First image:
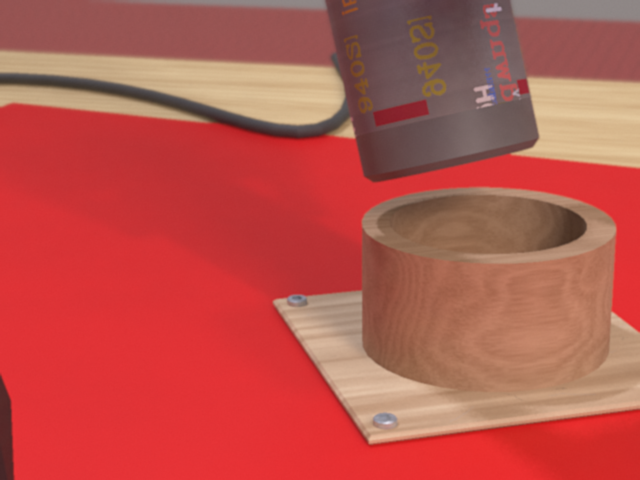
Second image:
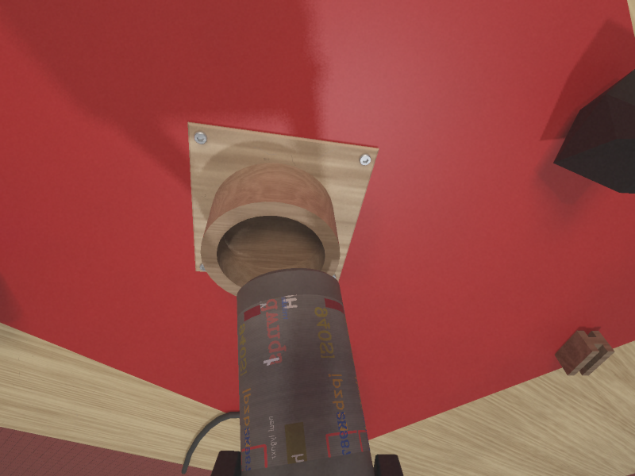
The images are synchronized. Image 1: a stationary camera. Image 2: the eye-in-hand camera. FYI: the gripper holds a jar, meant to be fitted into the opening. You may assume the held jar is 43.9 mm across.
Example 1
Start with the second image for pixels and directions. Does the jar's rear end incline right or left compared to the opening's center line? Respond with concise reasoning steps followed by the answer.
Leading end at (288, 289)
50 mm back along its center line: (302, 416)
If it were straight, that would be at (288, 404)
The difference has a component of 15.4 px right
At about 2.91 px/mm, that's 15.4 / 2.91 = 5.3 mm
Its rear end leans asin(5.3 / 50) = 6° that way, so its leading end points left
Answer: Right
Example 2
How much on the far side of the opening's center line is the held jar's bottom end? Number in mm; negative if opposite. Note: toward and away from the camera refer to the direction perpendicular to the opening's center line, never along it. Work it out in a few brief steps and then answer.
The second image: leading end at (288, 289), opening at (271, 258)
The first image: leading end at (452, 165), opening at (487, 222)
Let g be the gap along the axis, d the offset away from the second image's camera, and s the offset to the right in the second image
s ≈ 7.8 mm
In the second image it looks 12.9 mm out along the axis: 0.69 g + 0.73 d - 0.02 s = 12.9
In the first image it looks 13.9 mm out along the axis: 0.95 g + 0.27 d - 0.14 s = 13.9
Solving: g = 14.6 mm, d = 4.1 mm
Answer: 4.1
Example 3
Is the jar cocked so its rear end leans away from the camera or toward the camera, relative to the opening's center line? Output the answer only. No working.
Away
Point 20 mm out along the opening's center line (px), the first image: (489, 143)
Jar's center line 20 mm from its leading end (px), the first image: (435, 84)
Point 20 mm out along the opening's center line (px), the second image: (269, 292)
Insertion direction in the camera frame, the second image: [-0.06, -0.65, 0.76]
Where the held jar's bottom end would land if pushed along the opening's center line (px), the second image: (288, 265)
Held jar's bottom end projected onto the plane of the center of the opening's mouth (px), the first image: (451, 221)
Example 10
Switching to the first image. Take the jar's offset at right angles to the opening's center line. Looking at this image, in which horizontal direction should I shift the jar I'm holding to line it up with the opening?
To the right.
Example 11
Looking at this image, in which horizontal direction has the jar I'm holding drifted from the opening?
To the left.
